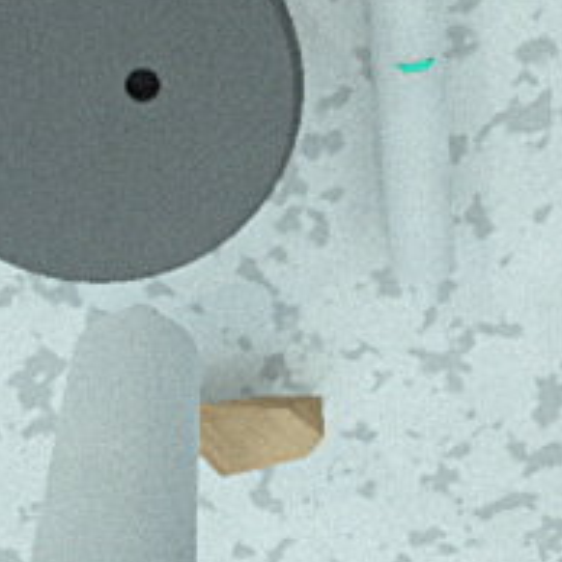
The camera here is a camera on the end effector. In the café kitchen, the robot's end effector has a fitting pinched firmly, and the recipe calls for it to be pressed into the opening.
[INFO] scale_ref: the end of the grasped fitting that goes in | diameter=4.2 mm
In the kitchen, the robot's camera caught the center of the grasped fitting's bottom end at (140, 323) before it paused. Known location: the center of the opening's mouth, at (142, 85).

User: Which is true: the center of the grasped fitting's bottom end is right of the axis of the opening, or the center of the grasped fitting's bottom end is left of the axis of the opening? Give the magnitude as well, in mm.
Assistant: Right, 0.7 mm
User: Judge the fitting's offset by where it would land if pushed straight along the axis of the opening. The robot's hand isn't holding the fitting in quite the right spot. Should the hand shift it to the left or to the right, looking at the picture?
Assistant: It should shift it to the left.
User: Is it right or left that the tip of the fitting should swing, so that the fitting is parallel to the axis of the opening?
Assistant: Left
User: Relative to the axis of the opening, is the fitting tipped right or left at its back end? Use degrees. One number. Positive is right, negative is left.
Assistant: -3
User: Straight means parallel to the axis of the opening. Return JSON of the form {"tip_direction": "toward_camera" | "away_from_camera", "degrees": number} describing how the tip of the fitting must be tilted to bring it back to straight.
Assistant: {"tip_direction": "away_from_camera", "degrees": 2}
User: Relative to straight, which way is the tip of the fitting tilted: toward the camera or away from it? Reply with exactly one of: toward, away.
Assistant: toward
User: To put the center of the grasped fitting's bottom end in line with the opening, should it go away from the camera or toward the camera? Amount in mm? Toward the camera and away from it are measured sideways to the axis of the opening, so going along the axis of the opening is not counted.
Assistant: Away, 2.1 mm
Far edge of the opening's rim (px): (142, 101)
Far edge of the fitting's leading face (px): (139, 343)
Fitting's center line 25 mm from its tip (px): (117, 531)
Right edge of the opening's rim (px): (159, 86)
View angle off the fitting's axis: 33 deg
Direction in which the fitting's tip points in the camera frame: [0.04, -0.51, 0.86]
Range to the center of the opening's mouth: 15.7 cm
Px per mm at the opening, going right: 7.2
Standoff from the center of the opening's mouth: 68.5 mm
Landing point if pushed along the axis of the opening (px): (148, 71)
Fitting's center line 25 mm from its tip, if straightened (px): (134, 520)
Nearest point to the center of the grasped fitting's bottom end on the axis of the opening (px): (131, 343)
